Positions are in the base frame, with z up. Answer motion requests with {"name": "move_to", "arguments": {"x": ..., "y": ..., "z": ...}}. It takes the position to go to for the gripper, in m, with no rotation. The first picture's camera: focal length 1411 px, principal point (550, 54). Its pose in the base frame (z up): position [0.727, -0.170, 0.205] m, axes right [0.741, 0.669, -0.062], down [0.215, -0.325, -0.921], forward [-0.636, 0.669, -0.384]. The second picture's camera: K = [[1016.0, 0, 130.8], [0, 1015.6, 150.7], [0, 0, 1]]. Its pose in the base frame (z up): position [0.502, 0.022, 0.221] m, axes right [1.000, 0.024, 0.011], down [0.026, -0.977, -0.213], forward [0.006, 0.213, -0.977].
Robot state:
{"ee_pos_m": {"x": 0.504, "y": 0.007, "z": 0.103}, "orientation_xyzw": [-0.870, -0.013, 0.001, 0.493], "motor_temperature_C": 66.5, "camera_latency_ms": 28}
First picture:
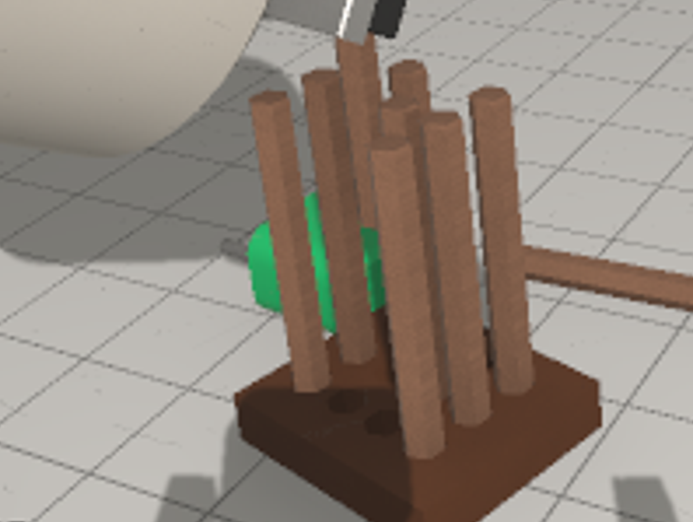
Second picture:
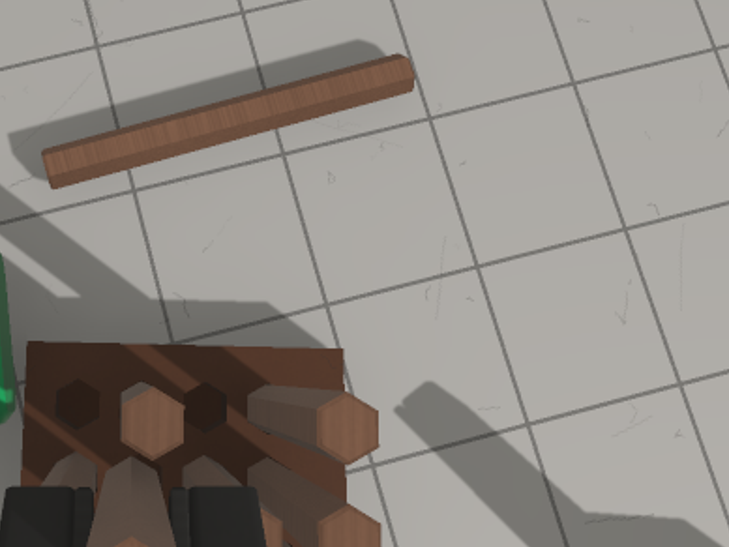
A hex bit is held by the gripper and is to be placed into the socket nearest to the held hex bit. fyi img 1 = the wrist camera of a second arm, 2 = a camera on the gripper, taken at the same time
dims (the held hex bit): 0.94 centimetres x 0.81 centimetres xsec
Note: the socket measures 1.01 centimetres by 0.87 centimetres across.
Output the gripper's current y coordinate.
0.007
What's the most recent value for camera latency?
28 ms
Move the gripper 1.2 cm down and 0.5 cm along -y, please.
{"name": "move_to", "arguments": {"x": 0.504, "y": 0.002, "z": 0.091}}
